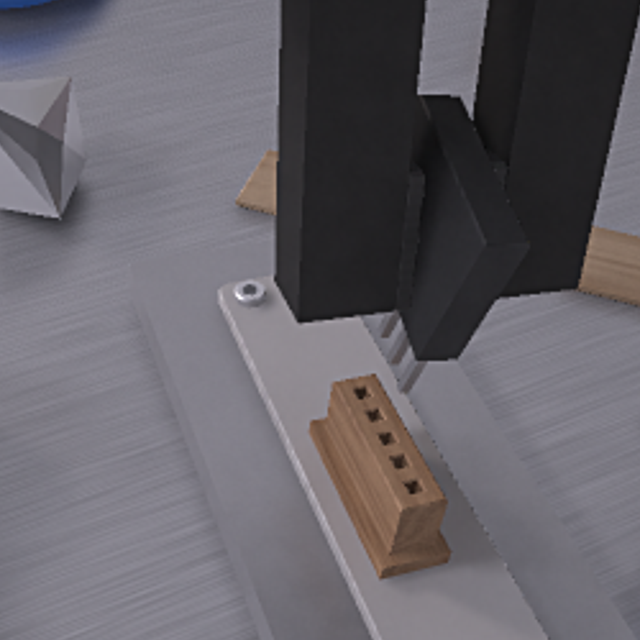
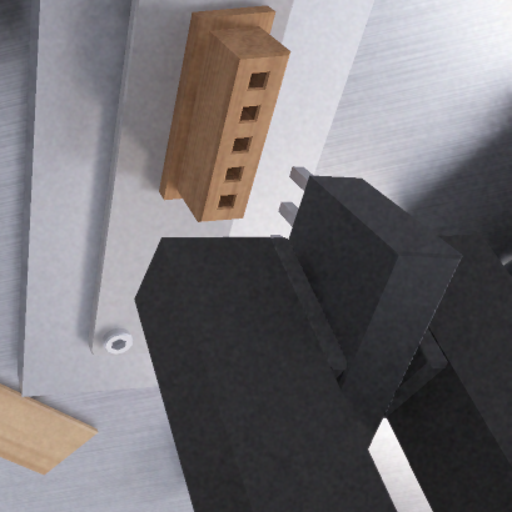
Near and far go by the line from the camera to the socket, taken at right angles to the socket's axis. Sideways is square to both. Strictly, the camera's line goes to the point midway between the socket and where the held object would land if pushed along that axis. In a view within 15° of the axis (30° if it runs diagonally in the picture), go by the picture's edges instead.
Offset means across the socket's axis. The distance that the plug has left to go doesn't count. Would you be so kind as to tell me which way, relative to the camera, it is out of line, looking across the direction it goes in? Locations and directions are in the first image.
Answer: Away from the camera

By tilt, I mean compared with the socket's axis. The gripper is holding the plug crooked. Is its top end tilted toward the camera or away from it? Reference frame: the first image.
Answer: toward

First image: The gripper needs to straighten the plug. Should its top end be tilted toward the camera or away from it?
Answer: away

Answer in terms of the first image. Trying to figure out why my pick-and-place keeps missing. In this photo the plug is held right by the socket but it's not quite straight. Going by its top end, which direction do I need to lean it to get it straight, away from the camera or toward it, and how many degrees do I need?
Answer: Away from the camera, 5°

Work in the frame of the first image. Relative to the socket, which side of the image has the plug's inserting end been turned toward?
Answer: Left

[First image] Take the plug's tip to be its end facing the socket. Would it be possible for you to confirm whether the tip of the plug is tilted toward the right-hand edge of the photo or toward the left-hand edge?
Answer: It is tilted toward the left-hand edge.

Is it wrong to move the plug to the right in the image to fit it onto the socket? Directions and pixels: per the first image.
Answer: No

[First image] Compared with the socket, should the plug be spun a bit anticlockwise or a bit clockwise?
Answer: anticlockwise

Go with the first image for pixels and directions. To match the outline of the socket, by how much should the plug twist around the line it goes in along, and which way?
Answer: Anticlockwise, 5°.
